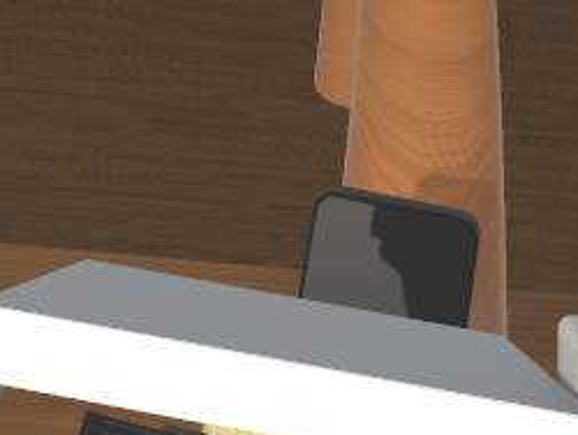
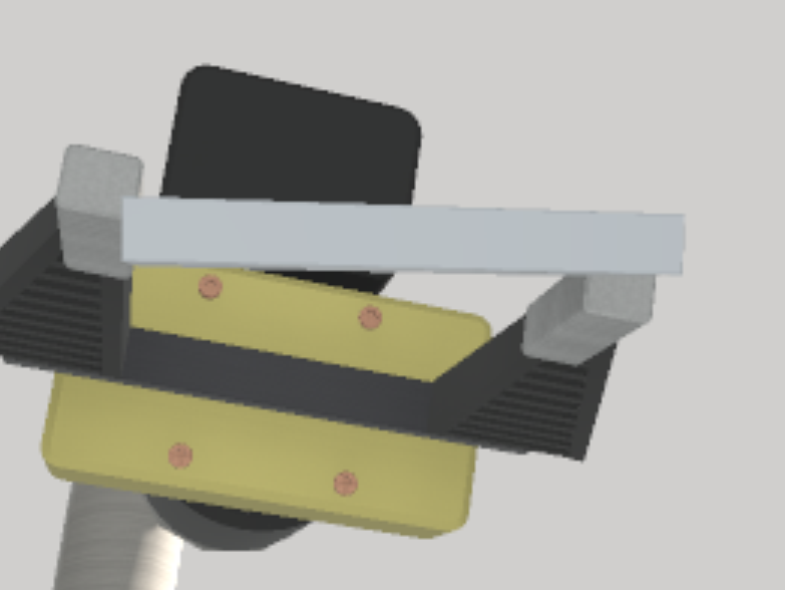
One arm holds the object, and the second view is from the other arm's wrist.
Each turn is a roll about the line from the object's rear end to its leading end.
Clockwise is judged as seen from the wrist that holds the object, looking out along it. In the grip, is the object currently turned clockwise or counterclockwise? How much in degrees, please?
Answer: Clockwise, 10°

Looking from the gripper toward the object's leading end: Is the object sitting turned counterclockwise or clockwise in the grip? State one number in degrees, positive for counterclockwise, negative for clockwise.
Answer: -10

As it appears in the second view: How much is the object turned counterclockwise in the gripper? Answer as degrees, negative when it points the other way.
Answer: 10
